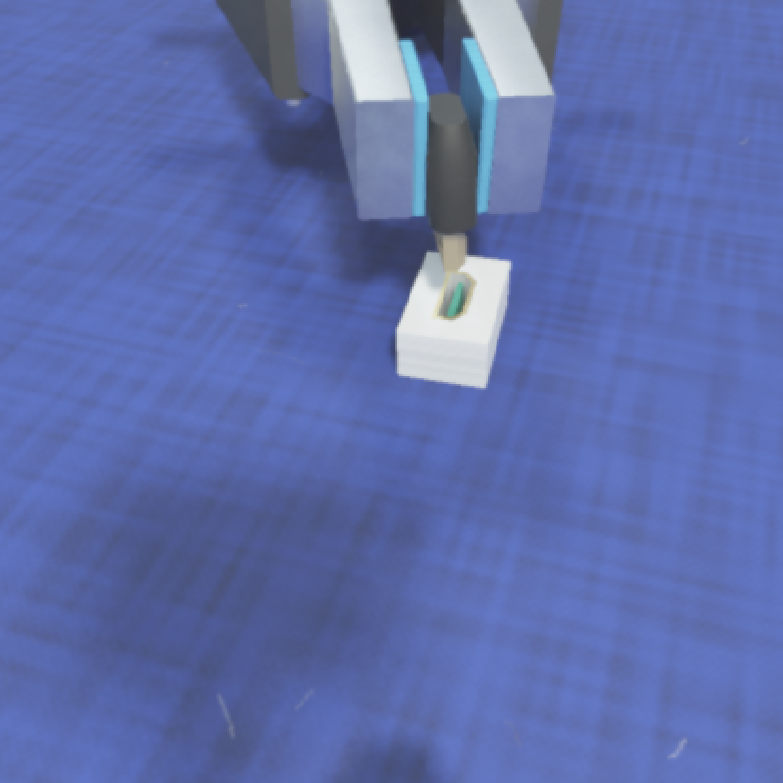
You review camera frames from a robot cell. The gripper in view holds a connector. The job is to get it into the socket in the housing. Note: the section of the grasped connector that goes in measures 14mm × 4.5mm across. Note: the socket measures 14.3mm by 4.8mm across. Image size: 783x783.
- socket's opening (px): [455, 295]
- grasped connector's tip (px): [450, 250]
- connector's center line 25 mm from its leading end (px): [446, 127]
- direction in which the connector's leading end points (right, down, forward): [0.04, 0.70, 0.71]
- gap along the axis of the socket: 11 mm
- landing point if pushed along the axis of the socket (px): [449, 295]

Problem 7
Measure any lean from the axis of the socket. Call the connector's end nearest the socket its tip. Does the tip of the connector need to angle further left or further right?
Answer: Further left

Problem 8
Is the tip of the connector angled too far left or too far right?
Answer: Too far right

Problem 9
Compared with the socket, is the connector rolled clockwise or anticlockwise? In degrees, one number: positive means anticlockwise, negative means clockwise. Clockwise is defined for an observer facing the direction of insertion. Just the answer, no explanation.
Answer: 20.2

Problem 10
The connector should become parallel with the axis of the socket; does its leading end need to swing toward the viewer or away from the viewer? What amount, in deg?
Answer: away, 0.5 degrees

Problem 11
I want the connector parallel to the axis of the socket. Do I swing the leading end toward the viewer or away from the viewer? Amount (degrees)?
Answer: away, 0.5 degrees
